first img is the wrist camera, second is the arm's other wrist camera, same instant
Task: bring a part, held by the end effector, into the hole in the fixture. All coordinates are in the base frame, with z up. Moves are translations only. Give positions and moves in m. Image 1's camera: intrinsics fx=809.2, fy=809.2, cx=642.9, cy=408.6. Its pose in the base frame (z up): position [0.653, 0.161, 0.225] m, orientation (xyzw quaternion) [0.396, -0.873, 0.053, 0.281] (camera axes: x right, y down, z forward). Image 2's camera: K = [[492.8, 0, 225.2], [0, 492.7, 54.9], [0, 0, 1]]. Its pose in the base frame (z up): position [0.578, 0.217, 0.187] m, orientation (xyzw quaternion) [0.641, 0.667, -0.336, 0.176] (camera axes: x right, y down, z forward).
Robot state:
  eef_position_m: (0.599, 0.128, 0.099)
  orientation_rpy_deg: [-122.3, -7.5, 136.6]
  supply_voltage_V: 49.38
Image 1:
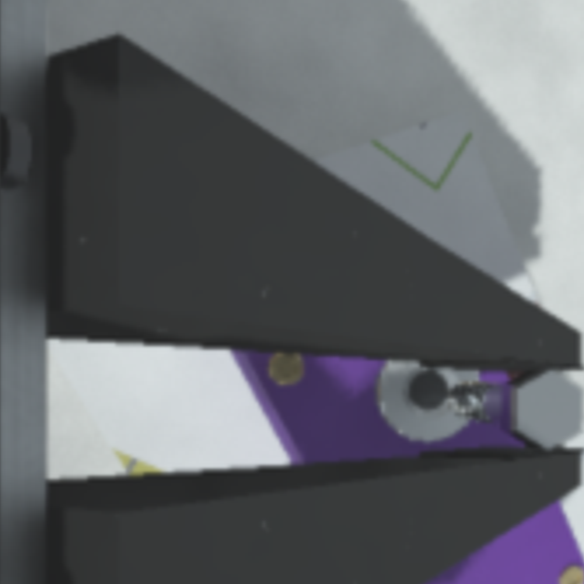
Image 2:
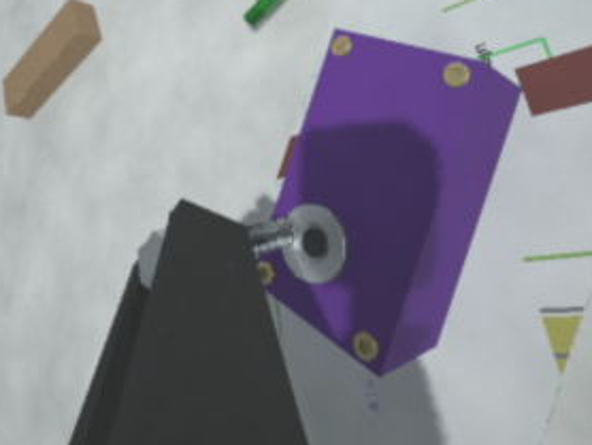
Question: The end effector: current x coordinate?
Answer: 0.599 m
